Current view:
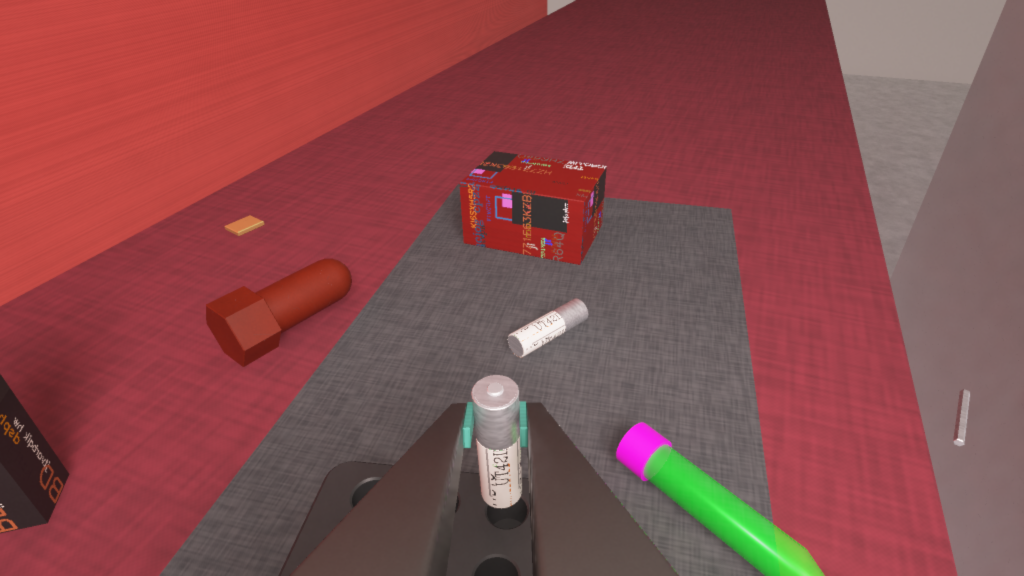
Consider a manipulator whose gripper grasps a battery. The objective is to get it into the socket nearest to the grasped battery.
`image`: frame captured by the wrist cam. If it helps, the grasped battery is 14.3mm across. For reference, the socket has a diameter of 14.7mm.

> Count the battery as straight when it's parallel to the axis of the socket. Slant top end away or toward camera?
away
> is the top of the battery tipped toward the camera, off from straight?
yes
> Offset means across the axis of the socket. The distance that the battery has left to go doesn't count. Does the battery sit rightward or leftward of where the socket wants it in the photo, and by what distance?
Leftward, 1.6 mm
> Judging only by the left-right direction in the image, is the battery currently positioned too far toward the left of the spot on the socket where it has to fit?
Yes
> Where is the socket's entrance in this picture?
(507, 509)
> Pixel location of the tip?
(501, 490)
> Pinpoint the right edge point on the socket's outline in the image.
(527, 508)
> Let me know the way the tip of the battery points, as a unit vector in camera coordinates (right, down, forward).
[0.02, 0.81, 0.59]
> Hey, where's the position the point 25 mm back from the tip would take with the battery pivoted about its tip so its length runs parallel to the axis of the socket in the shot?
(499, 442)
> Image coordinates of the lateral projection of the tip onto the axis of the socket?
(506, 491)
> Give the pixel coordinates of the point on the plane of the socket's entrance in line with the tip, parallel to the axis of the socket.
(502, 508)
